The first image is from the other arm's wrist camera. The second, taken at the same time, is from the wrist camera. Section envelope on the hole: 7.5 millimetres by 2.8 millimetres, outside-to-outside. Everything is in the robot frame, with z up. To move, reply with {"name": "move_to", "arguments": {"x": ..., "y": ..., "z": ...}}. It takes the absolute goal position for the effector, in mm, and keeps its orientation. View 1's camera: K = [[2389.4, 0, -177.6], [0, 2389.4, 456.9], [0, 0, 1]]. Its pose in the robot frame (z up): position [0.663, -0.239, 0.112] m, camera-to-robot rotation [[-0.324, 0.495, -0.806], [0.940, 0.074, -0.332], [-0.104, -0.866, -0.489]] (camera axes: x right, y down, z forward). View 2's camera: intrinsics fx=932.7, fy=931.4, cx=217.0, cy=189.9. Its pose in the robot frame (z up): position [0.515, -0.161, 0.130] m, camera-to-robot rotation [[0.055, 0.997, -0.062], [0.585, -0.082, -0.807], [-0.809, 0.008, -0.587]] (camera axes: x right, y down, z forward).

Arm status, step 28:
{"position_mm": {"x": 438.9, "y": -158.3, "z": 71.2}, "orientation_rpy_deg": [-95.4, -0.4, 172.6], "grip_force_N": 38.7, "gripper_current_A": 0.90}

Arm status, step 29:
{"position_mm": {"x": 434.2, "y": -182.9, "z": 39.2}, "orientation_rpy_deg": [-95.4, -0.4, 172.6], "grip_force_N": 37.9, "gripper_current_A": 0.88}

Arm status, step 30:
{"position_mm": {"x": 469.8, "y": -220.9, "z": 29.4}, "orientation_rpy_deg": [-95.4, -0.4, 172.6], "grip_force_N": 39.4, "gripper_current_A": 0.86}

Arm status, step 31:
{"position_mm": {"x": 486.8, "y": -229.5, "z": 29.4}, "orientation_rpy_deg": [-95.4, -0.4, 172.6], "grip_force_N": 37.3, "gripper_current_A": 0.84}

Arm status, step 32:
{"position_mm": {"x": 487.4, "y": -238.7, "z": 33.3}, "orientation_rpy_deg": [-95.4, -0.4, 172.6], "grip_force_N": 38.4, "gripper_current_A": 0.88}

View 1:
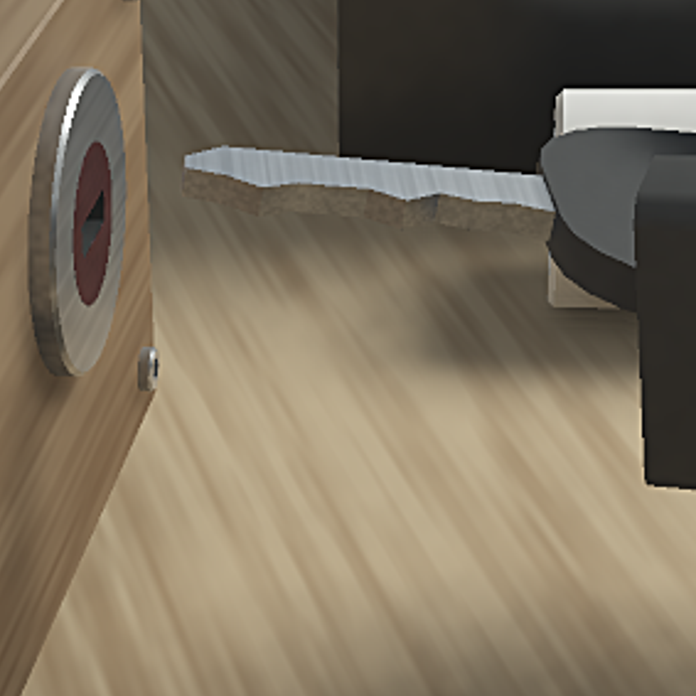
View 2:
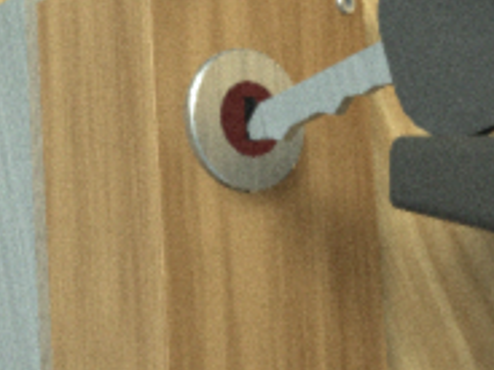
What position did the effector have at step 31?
{"x": 486.8, "y": -229.5, "z": 29.4}

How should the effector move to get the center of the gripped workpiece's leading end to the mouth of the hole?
{"name": "move_to", "arguments": {"x": 483.8, "y": -246.9, "z": 27.3}}
